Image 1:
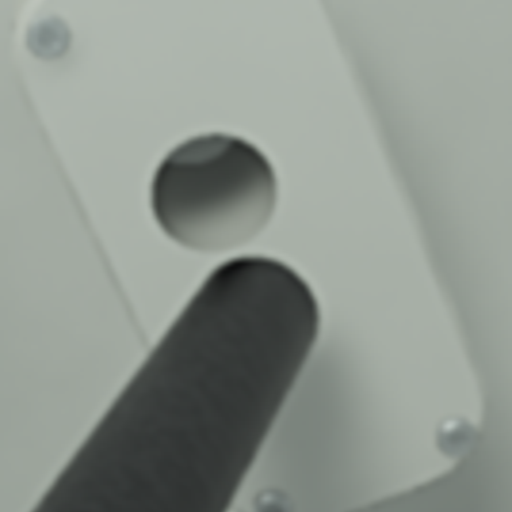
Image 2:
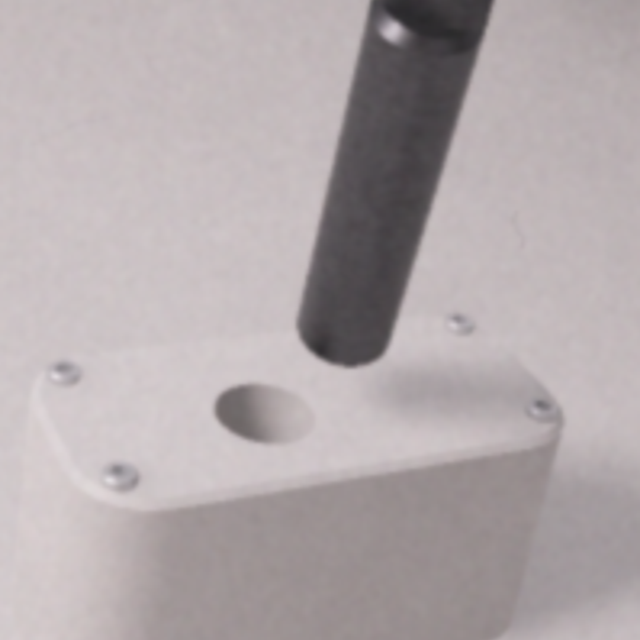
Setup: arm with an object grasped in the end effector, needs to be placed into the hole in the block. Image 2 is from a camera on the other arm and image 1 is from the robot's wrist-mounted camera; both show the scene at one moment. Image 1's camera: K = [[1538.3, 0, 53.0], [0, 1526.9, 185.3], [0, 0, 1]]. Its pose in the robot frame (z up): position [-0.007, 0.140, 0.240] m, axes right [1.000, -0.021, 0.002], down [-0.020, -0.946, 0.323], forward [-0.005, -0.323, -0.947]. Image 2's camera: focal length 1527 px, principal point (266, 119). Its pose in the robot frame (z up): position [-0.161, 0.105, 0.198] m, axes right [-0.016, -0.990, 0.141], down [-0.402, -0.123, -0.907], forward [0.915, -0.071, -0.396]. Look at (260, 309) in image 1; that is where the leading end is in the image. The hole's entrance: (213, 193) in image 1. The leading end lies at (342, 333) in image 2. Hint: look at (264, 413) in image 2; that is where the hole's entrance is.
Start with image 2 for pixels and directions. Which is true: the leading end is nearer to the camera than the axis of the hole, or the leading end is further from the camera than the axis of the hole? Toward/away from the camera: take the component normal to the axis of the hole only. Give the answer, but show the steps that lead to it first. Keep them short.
Image 2: leading end at (342, 333), hole at (264, 413)
Image 1: leading end at (260, 309), hole at (213, 193)
Let g be the gap along the axis, d the offset away from image 2's camera, and s the offset to the right in image 2
s ≈ 8.3 mm
In image 2 it looks 11.9 mm out along the axis: 0.83 g + 0.56 d - 0.01 s = 11.9
In image 1 it looks 1.0 mm across the axis (right is positive): 0.91 d - 0.42 s = 1.0
Solving: g = 11.1 mm, d = 4.9 mm
Answer: further
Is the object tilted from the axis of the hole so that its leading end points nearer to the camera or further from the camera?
further
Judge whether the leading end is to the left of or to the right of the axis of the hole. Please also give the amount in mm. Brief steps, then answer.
Leading end at (342, 333), hole at (264, 413)
Gap along the axis ≈ 11.2 mm
Pushed straight in, it lands at (329, 404)
Its miss has a component of 62.1 px to the right
Scale that way ≈ 7.45 px/mm
Offset = 62.1 / 7.45 = 8.3 mm
Answer: right, 8.3 mm
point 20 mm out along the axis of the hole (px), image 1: (235, 261)
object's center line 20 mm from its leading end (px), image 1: (209, 390)
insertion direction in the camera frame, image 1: [0.00, -0.32, 0.95]
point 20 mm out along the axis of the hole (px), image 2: (286, 282)
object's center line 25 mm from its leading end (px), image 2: (376, 207)
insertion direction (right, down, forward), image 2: [-0.14, 0.91, 0.40]
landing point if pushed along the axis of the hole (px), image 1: (247, 269)
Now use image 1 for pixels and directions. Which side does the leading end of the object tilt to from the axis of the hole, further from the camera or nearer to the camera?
further
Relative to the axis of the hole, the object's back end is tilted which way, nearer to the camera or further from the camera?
nearer
